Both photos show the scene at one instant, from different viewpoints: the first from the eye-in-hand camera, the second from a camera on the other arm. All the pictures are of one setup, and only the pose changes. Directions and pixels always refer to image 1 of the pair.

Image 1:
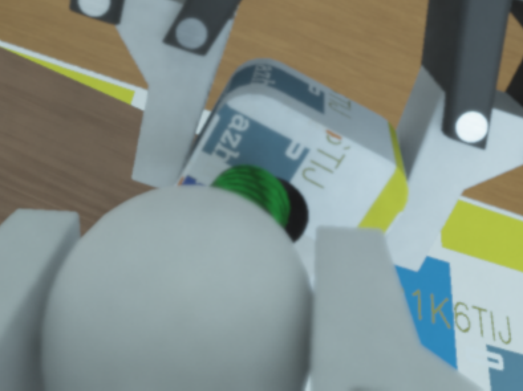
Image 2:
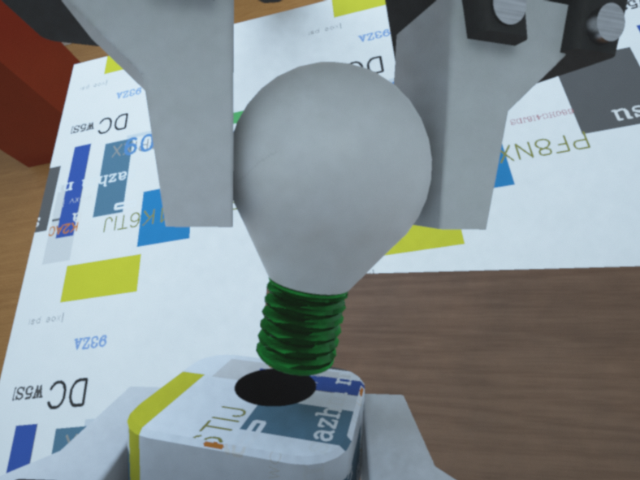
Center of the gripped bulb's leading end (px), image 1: [248, 202]
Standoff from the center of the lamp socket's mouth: 8 mm

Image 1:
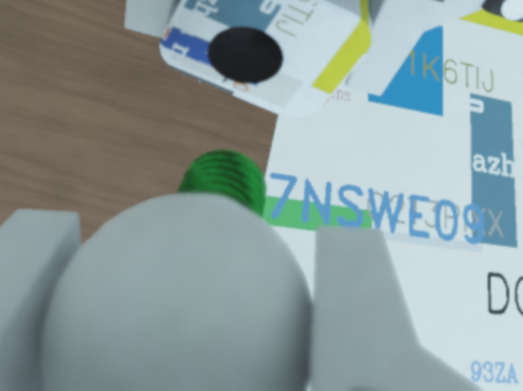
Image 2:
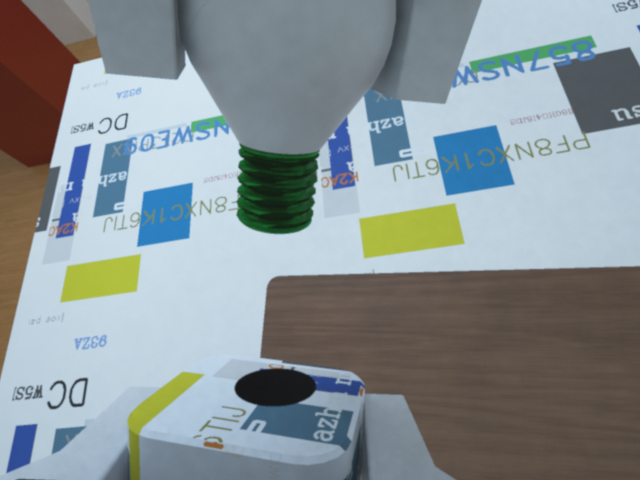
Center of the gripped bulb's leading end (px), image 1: [225, 185]
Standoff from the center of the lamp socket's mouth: 28 mm

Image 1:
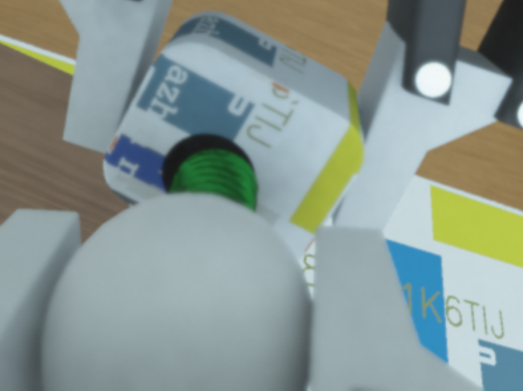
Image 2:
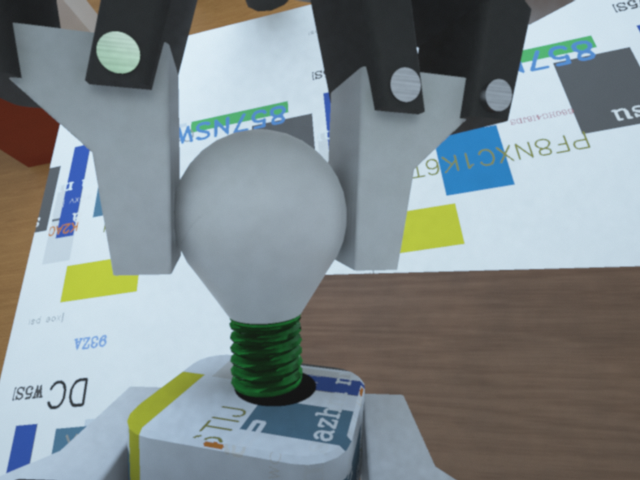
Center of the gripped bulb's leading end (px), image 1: [216, 185]
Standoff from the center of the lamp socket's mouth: 0 mm

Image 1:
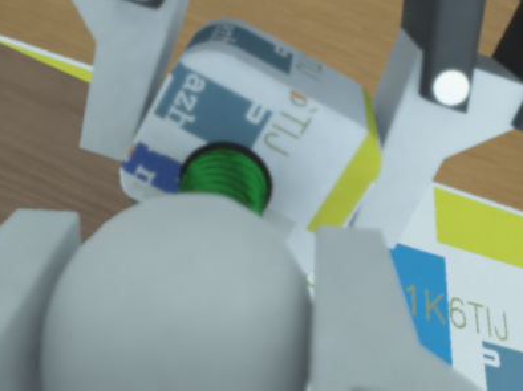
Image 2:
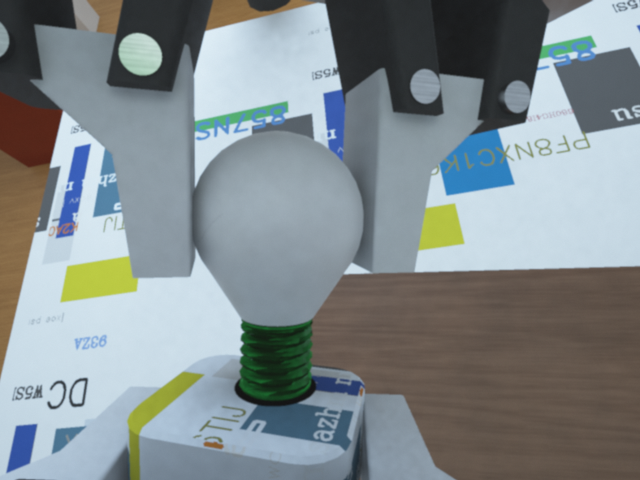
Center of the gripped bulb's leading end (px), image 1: [225, 185]
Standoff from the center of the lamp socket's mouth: 0 mm
